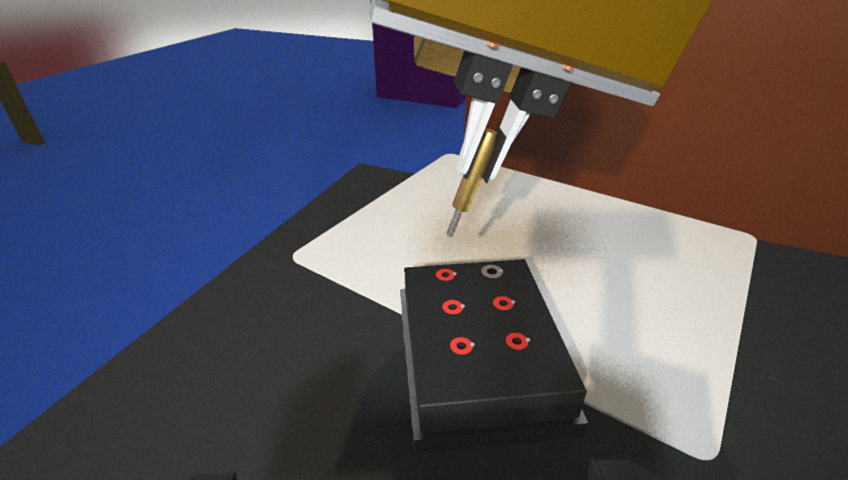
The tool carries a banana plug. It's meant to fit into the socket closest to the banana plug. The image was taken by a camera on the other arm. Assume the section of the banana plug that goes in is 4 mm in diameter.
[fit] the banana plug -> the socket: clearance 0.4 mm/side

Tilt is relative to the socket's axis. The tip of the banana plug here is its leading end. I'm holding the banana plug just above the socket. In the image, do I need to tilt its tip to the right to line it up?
Yes
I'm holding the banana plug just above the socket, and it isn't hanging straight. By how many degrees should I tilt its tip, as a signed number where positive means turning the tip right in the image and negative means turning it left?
17.2°
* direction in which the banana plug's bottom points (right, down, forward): [-0.29, 0.80, 0.53]
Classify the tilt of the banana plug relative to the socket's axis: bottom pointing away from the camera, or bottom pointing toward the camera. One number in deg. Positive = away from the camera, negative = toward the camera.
-2.2
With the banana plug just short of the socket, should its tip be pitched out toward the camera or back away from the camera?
Back away from the camera
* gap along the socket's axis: 2.79 cm
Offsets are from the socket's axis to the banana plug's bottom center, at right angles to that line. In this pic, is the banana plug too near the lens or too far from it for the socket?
Too near
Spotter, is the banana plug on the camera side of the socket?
Yes
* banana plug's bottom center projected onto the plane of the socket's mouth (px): [448, 276]
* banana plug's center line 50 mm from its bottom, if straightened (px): [451, 146]
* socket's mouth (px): [445, 274]
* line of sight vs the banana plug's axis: 59.7°
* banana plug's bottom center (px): [449, 235]
